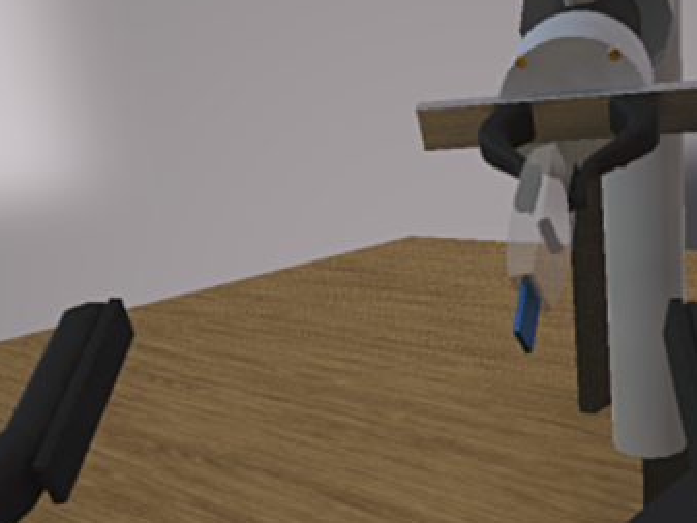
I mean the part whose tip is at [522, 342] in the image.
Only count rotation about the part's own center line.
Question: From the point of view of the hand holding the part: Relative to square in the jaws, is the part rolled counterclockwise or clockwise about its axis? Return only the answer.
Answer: clockwise
